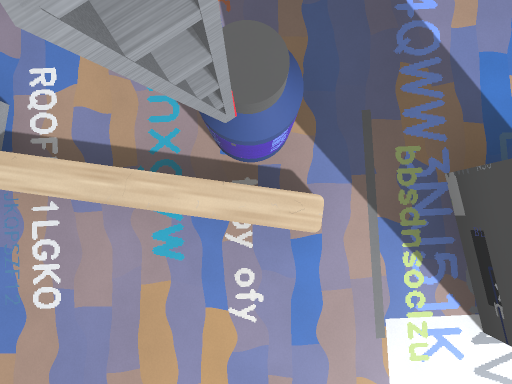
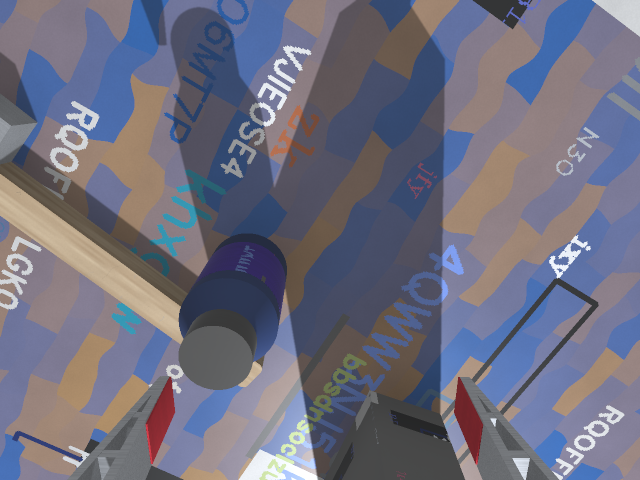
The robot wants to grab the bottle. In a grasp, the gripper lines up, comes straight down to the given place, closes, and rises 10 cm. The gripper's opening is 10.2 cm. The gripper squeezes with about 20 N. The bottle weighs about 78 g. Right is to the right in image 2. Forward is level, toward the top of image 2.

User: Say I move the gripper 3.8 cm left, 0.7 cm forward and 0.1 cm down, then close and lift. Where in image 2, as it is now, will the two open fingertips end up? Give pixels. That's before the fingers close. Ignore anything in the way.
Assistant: [64, 377] and [350, 378]

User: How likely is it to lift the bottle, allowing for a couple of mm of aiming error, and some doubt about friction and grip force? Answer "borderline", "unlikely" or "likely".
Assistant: unlikely
